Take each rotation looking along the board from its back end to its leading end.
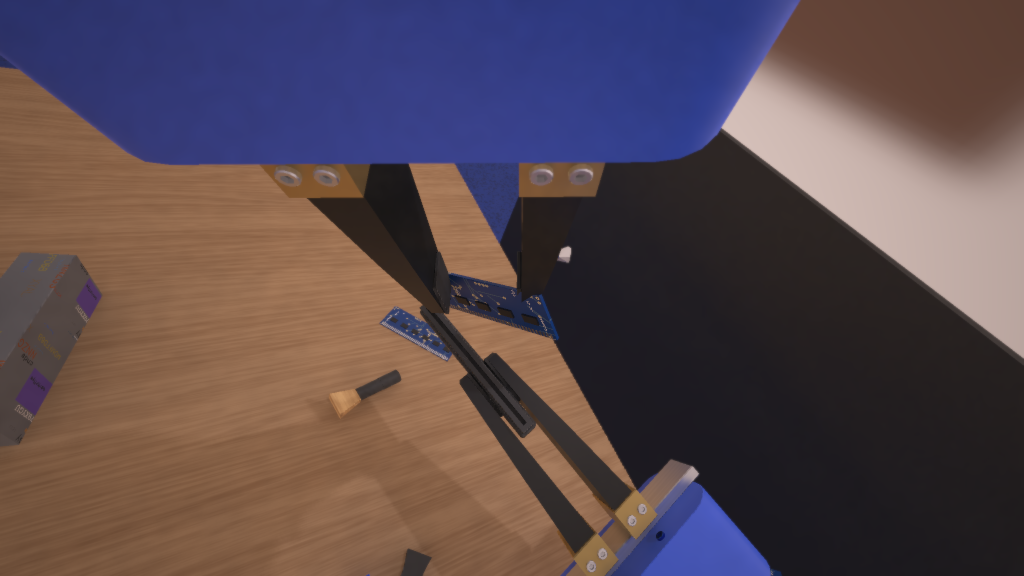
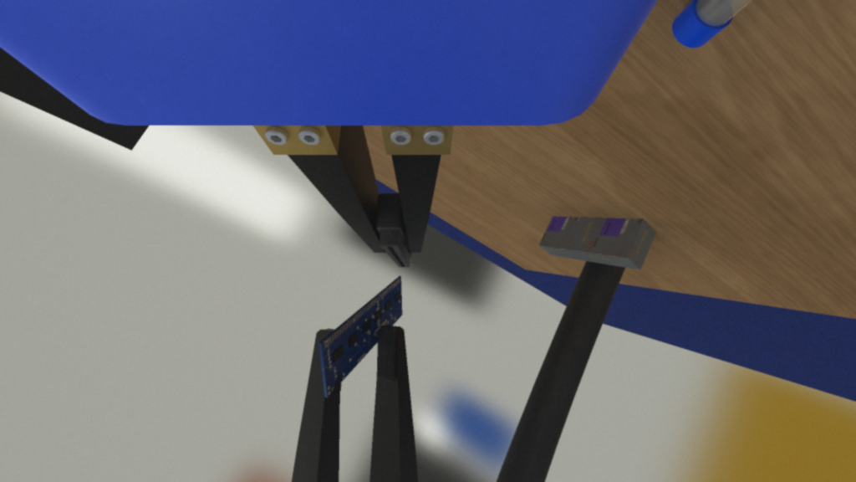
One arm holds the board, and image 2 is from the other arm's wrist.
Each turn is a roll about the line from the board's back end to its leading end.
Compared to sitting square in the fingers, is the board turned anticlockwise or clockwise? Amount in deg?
Clockwise, 31°
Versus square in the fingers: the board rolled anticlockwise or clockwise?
Clockwise
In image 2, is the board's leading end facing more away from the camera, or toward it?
Toward
